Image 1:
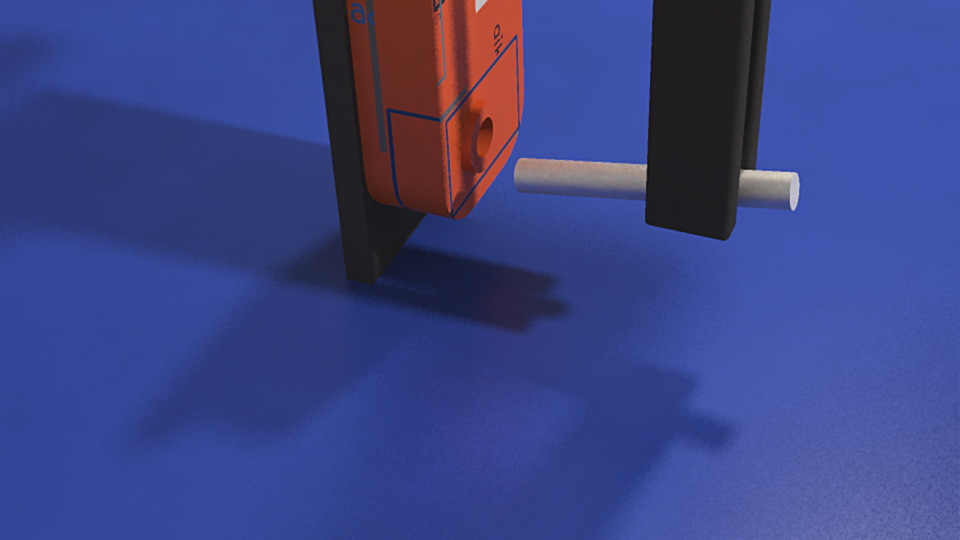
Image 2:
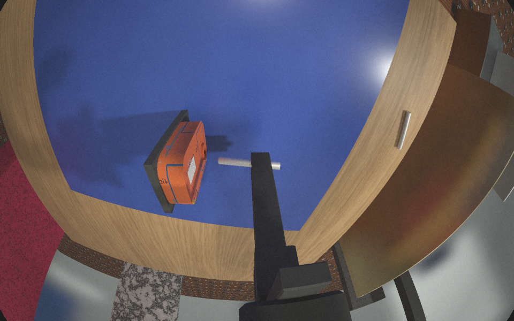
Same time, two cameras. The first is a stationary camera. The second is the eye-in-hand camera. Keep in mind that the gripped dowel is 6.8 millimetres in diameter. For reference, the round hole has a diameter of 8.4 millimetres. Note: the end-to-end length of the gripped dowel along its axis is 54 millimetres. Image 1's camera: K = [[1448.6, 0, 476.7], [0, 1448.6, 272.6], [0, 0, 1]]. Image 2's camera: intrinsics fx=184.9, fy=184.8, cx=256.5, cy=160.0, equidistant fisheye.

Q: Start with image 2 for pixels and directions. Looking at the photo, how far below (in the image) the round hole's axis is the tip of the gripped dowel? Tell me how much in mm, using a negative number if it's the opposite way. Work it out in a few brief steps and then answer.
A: Tip at (219, 160), round hole at (205, 151)
Gap along the axis ≈ 11.8 mm
Pushed straight in, it lands at (206, 160)
Its miss has a component of 8.8 px toward the bottom of the picture
Scale that way ≈ 1.13 px/mm
Offset = 8.8 / 1.13 = 7.8 mm
So: 7.8
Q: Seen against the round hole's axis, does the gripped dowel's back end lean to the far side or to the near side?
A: Near side
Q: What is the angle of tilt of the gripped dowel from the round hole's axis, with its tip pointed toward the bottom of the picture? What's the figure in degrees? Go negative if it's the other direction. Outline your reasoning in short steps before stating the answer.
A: Tip at (219, 160)
50 mm back along its center line: (275, 165)
If it were straight, that would be at (274, 159)
The difference has a component of 5.5 px toward the bottom of the picture
At about 1.13 px/mm, that's 5.5 / 1.13 = 4.9 mm
Its back end leans asin(4.9 / 50) = 6° that way, so its tip points toward the top of the picture
So: -6
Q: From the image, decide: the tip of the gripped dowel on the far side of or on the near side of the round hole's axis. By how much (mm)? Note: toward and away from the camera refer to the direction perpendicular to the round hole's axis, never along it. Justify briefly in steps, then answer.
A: Image 2: tip at (219, 160), round hole at (205, 151)
Image 1: tip at (521, 175), round hole at (485, 137)
Let g be the gap along the axis, d the offset away from image 2's camera, and s the offset downward in image 2
s ≈ 7.8 mm
In image 2 it looks 12.8 mm out along the axis: 0.98 g + 0.21 d - 0.01 s = 12.8
In image 1 it looks 5.9 mm across the axis (down is positive): 1.0 d = 5.9
Solving: g = 11.9 mm, d = 5.9 mm
So: 5.9 mm to the far side
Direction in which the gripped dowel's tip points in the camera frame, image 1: [-0.90, -0.08, 0.43]
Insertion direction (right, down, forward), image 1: [-0.92, -0.21, 0.33]
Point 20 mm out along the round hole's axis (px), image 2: (227, 151)
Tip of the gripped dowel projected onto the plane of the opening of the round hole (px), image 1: (465, 164)
